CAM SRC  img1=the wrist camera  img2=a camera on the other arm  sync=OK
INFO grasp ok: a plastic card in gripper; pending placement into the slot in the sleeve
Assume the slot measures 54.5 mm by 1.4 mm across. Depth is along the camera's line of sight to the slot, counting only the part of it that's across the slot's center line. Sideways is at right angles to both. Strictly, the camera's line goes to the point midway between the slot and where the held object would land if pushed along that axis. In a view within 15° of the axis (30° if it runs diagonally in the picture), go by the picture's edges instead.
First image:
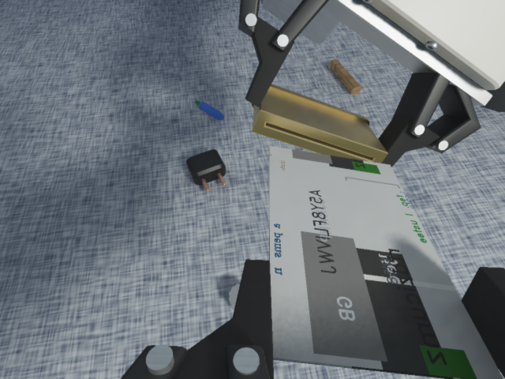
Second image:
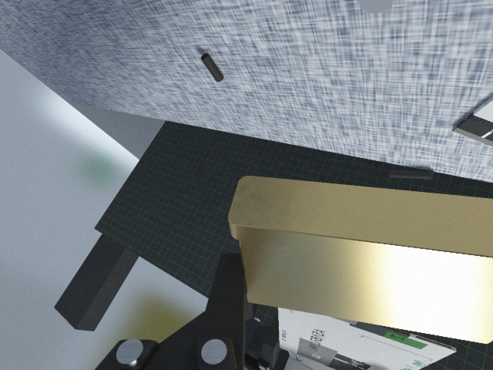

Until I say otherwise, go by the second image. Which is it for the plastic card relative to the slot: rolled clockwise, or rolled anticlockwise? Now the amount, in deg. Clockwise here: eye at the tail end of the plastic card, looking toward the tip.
Anticlockwise, 9 deg
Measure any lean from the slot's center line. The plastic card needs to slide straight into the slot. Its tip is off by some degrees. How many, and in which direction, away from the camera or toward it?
4 degrees, toward the camera.
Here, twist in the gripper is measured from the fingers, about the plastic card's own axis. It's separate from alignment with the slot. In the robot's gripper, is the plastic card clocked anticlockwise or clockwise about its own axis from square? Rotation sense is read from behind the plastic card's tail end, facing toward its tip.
Clockwise
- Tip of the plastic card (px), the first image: (330, 156)
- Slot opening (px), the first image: (321, 142)
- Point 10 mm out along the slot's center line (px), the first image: (324, 153)
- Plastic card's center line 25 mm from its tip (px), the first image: (340, 193)
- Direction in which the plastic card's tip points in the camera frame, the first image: [0.04, -0.64, 0.77]
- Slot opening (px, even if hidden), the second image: (358, 302)
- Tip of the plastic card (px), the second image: (359, 317)
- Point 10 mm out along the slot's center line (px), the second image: (352, 315)
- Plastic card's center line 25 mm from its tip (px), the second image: (347, 337)
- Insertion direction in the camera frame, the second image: [-0.06, -0.70, -0.72]
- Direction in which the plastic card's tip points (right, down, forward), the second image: [-0.09, -0.64, -0.76]
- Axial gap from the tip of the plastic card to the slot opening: 1.10 cm
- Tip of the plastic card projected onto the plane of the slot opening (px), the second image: (367, 303)
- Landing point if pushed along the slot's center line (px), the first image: (326, 144)
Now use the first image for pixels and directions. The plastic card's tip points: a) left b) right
b
